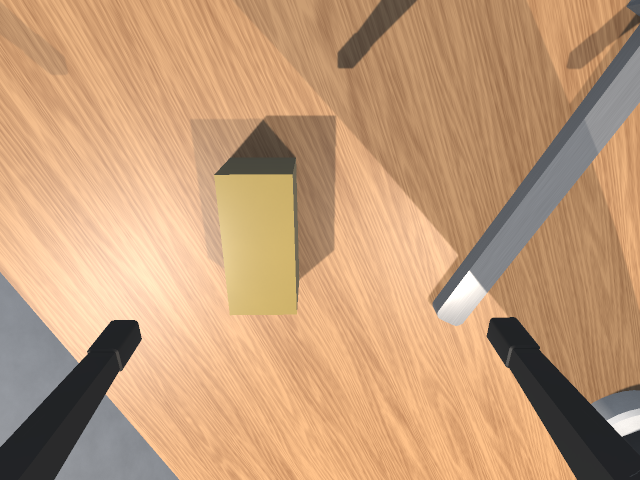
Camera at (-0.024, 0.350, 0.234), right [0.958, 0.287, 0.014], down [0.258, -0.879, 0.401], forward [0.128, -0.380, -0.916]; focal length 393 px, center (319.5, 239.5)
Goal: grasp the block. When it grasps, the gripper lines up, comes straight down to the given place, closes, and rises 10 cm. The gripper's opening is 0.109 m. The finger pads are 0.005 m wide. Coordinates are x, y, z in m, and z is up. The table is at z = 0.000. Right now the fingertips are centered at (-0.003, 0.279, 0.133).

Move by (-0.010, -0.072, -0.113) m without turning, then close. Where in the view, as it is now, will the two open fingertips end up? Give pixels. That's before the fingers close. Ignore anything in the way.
(182, 307) and (352, 306)

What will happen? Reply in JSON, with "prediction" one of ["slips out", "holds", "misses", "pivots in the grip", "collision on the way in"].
{"prediction": "misses"}

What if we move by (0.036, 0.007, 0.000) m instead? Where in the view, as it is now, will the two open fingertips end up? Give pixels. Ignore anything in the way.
(257, 339) and (597, 336)

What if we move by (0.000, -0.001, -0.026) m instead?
(167, 290) and (457, 288)

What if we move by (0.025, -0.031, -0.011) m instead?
(211, 392) and (499, 389)

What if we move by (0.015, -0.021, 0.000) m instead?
(178, 389) and (499, 386)
